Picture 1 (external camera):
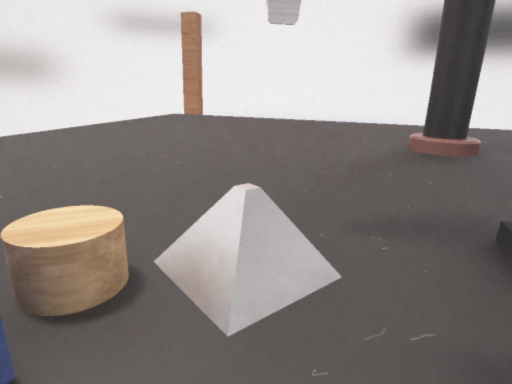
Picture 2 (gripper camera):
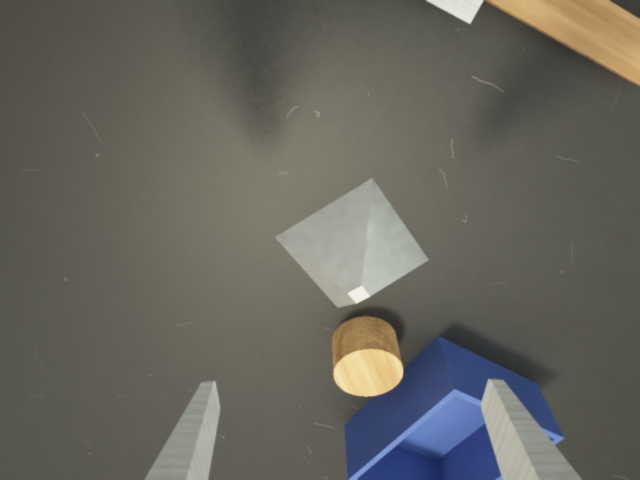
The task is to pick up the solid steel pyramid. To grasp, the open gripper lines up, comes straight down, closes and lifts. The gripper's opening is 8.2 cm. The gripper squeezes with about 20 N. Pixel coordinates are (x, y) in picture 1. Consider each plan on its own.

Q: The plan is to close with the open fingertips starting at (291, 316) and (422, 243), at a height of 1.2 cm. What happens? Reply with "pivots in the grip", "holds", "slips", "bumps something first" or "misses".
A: misses

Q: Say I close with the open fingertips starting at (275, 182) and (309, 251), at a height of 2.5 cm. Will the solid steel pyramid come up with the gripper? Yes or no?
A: No
